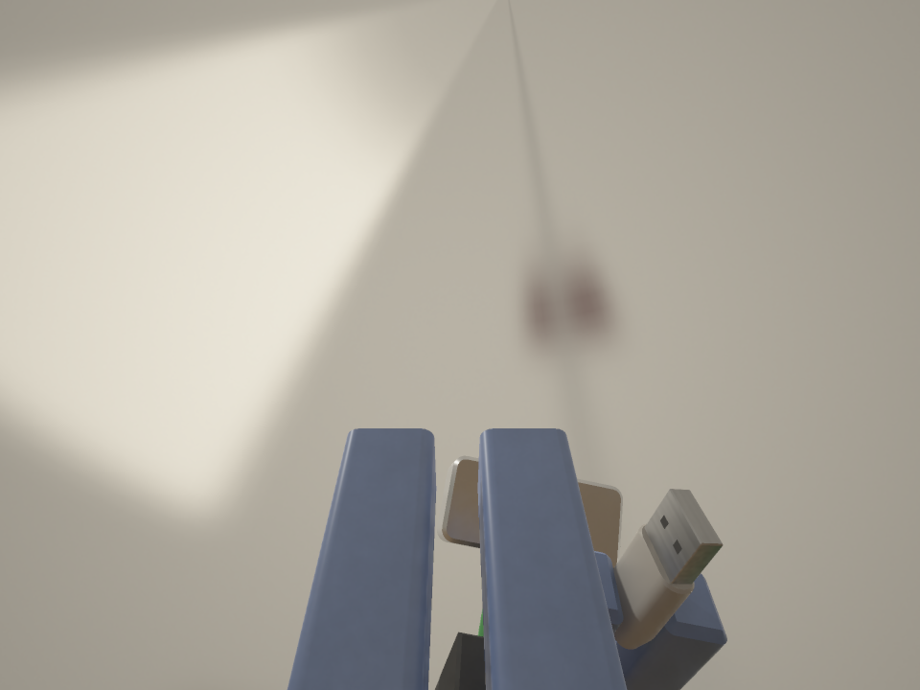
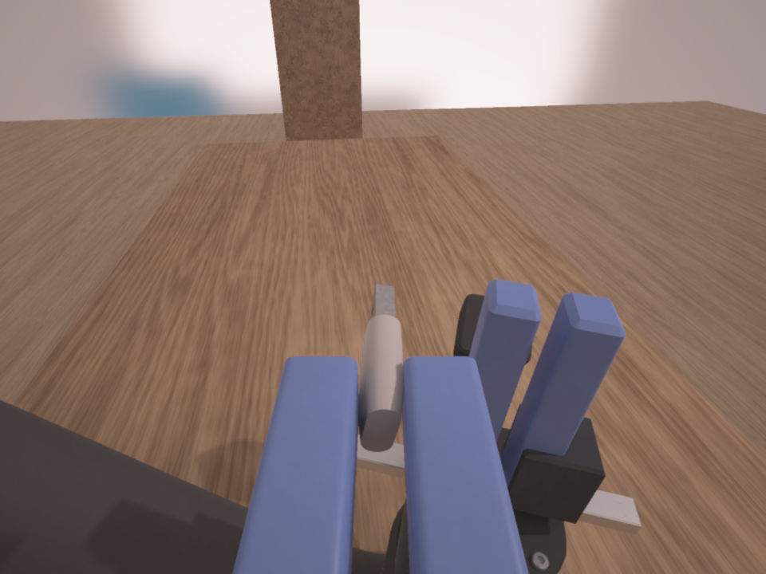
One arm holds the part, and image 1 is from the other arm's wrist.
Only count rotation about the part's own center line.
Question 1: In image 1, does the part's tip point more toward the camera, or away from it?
Toward

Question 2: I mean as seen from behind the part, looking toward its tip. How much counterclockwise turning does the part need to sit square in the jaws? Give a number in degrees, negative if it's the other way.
11
